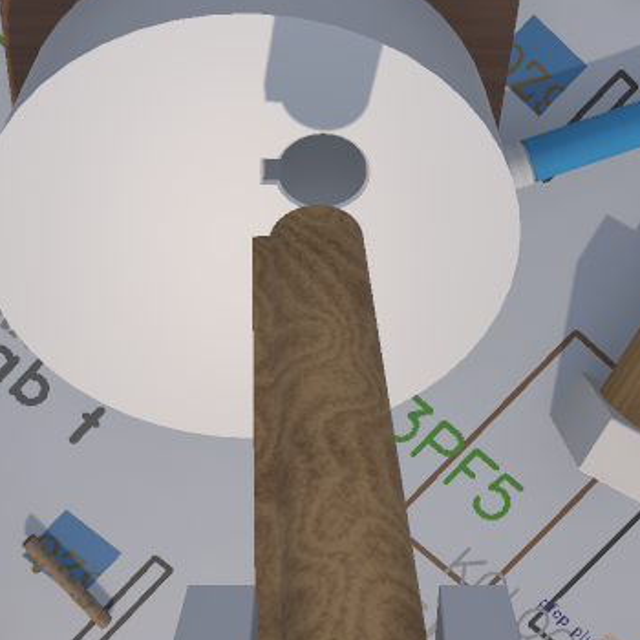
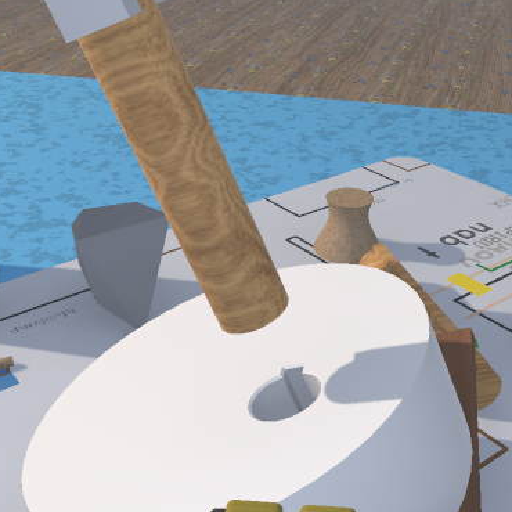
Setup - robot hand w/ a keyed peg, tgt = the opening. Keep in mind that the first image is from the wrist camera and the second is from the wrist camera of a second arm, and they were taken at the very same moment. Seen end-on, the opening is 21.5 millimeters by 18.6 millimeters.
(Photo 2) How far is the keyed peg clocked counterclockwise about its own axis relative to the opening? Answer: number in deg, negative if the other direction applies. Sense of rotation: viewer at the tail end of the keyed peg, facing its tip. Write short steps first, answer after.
Across its tip, its midline runs from [221, 320] to [288, 302]
Matched to the opening, that would run from [221, 318] to [288, 303]
So it's rolled about 4° counterclockwise
Final answer: +4
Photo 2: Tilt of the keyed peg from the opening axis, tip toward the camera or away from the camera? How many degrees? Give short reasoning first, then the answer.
If it were straight, the keyed peg would be seen about 65° from end-on
It's seen about 62° from end-on
Its tail end leans 65 - 62 = 3° toward the camera, so its tip points away from the camera
Final answer: Away, 3 degrees
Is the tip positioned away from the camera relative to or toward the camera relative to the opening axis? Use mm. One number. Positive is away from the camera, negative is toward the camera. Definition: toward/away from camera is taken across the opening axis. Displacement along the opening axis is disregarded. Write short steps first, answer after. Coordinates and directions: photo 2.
Photo 2: tip at [254, 311], opening at [285, 394]
Photo 1: tip at [315, 242], opening at [322, 173]
Let g be the gap along the axis, d the offset away from photo 2's camera, and s the offset to the right in photo 2
s ≈ 1.6 mm
In photo 2 it looks 20.9 mm out along the axis: 0.85 g + 0.52 d = 20.9
In photo 1 it looks -1.6 mm across the axis (right is positive): -0.94 d - 0.35 s = -1.6
Solving: g = 23.9 mm, d = 1.1 mm
Final answer: +1.1
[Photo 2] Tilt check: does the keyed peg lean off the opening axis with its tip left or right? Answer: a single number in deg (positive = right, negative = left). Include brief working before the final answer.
Tip at [254, 311]
50 mm back along its center line: [166, 126]
If it were straight, that would be at [169, 123]
The difference has a component of 4.1 px left
At about 4.57 px/mm, that's 4.1 / 4.57 = 0.9 mm
Its tail end leans asin(0.9 / 50) = 1° that way, so its tip points right
Final answer: +1
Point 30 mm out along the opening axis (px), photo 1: [325, 269]
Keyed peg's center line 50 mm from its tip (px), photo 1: [336, 466]
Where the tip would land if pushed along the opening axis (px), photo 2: [289, 389]
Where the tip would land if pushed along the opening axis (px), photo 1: [314, 169]
